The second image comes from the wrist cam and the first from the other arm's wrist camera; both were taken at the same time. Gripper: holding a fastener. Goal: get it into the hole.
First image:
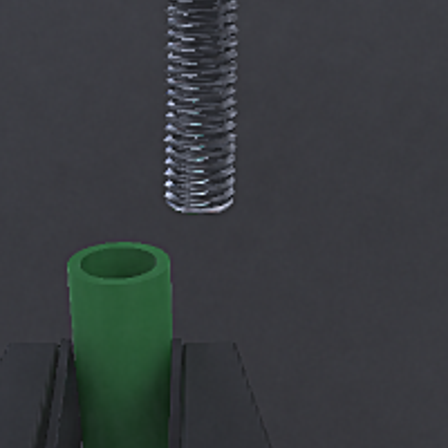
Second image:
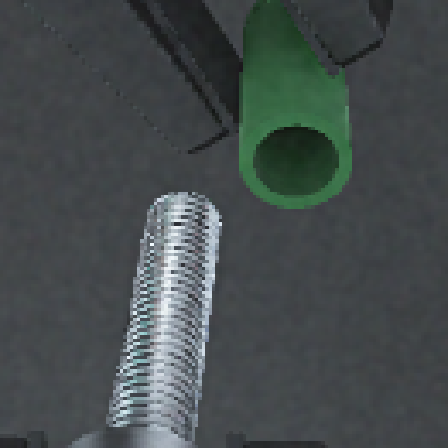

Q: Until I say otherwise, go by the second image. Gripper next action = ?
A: Tilt the fastener's tail end 2 degrees right, pivoting on its tip. Move the fastener 11.9 mm right and 1.1 mm closer to the camera. Then guide it straight in.
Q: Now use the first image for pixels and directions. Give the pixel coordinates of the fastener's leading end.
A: x=199, y=202
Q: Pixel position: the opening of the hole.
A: x=118, y=262
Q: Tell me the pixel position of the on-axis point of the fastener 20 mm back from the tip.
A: x=201, y=29
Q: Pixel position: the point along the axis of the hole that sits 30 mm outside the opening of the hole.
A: x=106, y=23
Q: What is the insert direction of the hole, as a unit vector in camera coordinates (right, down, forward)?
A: [0.03, 0.98, 0.19]
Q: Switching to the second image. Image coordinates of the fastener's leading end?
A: x=184, y=219
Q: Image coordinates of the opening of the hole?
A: x=295, y=161
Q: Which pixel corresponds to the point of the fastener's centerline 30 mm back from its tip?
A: x=153, y=410
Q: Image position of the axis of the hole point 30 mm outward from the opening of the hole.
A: x=300, y=333
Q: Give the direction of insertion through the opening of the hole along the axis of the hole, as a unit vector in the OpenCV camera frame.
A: [0.03, -0.43, 0.90]
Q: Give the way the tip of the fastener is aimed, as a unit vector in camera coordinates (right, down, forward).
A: [0.07, -0.43, 0.90]
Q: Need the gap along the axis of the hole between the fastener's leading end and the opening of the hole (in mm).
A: 10.2 mm
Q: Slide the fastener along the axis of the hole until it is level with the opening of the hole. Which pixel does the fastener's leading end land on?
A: x=189, y=166
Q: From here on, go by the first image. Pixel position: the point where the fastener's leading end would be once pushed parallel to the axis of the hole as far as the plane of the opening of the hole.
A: x=201, y=282
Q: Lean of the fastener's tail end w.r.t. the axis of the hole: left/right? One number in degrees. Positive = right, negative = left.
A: 2
